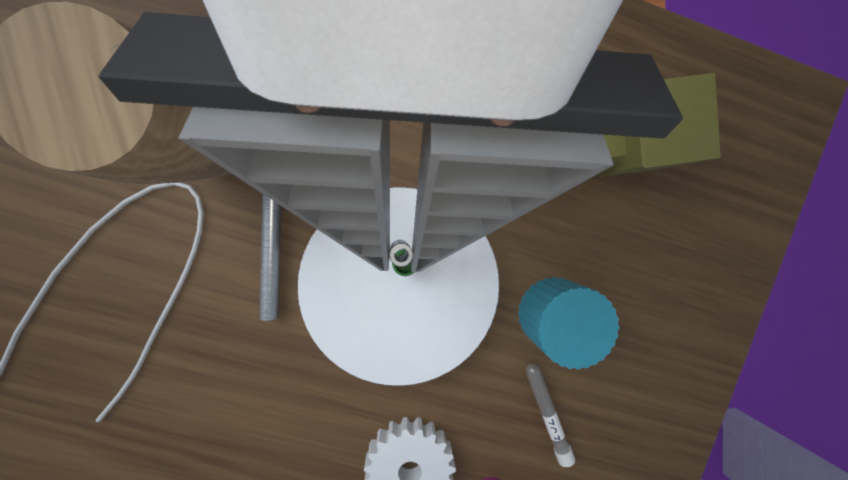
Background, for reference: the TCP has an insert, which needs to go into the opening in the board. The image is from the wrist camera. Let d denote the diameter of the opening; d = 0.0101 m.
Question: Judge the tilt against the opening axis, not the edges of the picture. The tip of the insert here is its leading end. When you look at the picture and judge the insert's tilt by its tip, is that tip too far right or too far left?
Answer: The tip is too far left.
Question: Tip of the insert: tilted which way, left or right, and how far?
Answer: 2° to the left
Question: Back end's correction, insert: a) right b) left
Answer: b
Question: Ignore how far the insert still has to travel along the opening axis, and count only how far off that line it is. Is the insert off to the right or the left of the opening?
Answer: It's off to the left.
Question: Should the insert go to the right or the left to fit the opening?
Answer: It should go to the right.
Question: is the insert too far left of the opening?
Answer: yes
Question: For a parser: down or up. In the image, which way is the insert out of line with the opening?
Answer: up
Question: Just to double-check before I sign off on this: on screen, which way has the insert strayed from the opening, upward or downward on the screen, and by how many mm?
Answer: Upward, 8 mm
